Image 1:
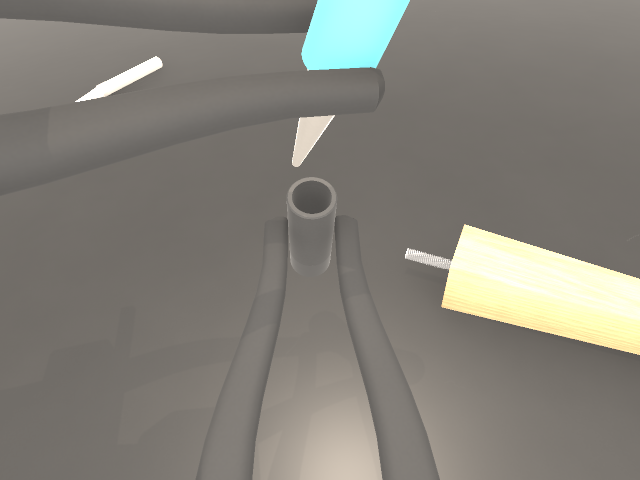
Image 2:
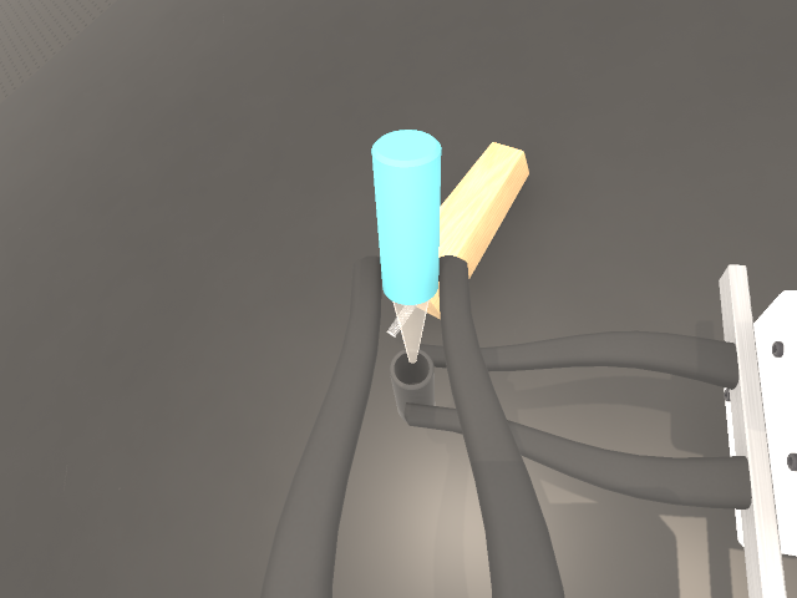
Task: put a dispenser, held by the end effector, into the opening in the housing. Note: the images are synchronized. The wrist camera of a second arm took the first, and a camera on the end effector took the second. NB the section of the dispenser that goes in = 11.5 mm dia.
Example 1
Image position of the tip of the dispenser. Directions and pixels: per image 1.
(295, 163)
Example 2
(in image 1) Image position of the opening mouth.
(311, 196)
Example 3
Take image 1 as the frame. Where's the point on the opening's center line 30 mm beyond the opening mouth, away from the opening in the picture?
(313, 128)
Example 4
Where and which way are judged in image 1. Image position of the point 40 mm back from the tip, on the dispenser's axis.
(349, 34)
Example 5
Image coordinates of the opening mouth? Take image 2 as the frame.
(411, 368)
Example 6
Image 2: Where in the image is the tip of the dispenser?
(412, 360)
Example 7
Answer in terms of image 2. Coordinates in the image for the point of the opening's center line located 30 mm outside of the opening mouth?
(407, 331)
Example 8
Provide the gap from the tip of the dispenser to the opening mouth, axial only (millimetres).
18.7 mm
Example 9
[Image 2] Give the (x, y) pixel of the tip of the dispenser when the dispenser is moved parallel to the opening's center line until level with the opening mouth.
(415, 381)
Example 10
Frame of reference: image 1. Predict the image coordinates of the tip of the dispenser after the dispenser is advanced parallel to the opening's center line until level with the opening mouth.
(297, 202)
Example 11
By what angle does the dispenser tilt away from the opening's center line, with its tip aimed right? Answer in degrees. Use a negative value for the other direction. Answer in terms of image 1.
-15.9
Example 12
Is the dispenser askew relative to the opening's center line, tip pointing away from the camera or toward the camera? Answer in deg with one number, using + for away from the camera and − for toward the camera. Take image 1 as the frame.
-1.7
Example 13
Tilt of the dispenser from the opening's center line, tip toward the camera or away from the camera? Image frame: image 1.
toward
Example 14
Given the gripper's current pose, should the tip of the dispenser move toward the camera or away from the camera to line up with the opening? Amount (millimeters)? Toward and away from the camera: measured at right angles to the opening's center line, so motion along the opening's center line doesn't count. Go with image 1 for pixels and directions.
away, 2.0 mm
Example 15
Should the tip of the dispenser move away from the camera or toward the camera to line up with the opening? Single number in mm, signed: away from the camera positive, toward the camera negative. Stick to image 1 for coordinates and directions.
2.0
